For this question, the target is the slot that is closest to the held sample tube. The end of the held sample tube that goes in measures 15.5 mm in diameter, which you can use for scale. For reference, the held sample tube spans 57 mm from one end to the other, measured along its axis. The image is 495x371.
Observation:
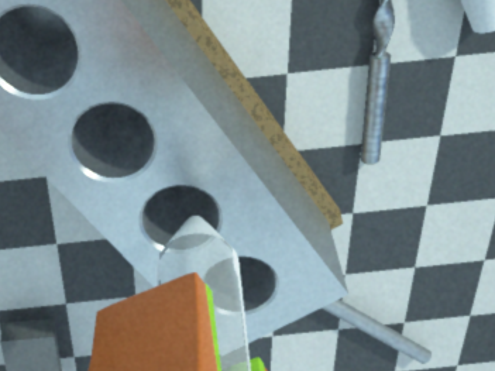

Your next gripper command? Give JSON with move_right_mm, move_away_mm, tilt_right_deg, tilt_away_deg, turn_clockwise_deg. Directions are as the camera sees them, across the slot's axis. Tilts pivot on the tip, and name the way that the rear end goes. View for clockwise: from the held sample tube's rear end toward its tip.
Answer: {"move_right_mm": -3.0, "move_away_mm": 3.4, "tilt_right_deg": 0, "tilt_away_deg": 0, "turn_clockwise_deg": 0}
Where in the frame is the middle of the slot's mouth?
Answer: (180, 220)
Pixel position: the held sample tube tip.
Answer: (195, 223)
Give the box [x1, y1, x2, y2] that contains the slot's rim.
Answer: [141, 187, 219, 251]
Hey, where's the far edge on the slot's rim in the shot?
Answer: (181, 251)
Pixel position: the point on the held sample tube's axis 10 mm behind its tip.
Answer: (196, 253)
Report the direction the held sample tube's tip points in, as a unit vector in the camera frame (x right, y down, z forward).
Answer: [0.05, -0.66, 0.75]
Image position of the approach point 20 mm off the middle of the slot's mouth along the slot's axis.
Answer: (181, 280)
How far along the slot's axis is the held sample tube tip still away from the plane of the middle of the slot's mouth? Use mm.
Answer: 6.1 mm
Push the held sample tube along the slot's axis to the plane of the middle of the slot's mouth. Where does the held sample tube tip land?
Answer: (194, 206)
